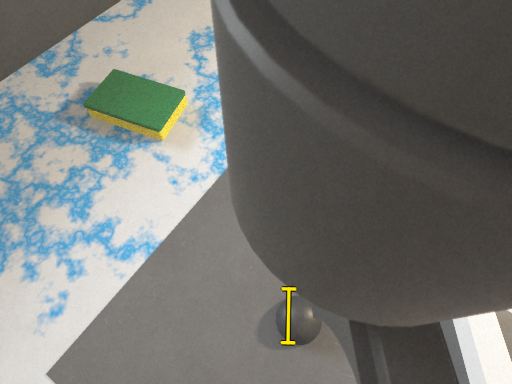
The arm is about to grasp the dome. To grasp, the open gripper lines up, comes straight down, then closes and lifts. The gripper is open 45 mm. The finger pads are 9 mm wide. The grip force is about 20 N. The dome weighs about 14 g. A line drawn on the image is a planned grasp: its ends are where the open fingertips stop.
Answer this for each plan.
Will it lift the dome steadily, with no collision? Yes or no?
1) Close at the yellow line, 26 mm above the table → No
